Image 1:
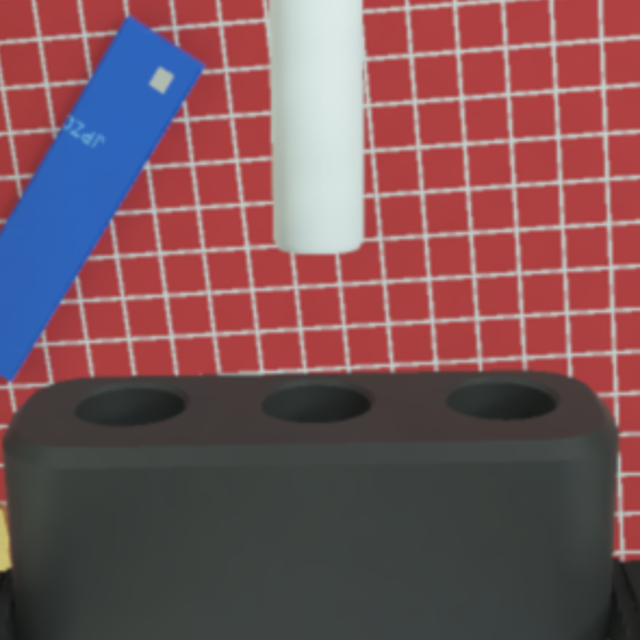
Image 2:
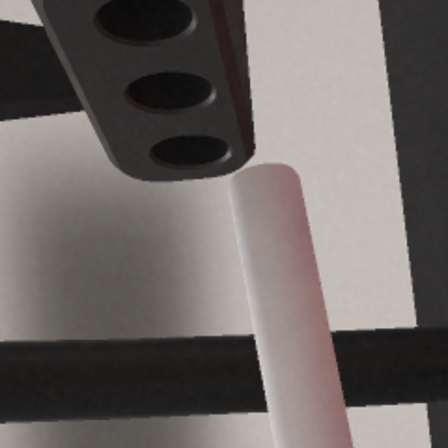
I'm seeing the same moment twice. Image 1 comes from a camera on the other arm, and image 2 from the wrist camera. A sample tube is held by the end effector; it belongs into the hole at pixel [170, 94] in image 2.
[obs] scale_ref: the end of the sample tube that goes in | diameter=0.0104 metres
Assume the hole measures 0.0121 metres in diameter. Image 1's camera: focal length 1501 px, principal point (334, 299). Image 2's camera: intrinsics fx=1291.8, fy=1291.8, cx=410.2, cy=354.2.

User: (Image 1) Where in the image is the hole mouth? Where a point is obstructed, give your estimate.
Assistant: (316, 400)
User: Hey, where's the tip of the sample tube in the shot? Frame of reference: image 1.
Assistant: (318, 246)
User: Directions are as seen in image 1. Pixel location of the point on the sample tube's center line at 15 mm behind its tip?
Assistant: (317, 116)
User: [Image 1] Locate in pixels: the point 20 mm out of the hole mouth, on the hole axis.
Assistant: (313, 225)
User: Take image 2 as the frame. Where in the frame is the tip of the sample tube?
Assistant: (262, 177)
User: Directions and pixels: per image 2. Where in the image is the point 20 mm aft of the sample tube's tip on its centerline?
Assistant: (287, 308)
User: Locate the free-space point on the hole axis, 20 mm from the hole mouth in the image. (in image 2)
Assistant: (179, 222)
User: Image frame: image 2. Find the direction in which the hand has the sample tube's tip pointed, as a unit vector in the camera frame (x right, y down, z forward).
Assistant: [-0.20, -0.94, 0.26]
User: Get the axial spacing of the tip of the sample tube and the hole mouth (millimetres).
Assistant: 14.1 mm
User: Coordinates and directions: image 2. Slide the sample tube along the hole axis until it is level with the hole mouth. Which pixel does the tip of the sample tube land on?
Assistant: (255, 88)
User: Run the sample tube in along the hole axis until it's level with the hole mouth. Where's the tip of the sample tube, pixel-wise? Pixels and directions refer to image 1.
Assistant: (320, 361)
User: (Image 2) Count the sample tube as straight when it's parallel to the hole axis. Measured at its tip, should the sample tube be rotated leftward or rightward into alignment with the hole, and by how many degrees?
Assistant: Rightward, 5.5°
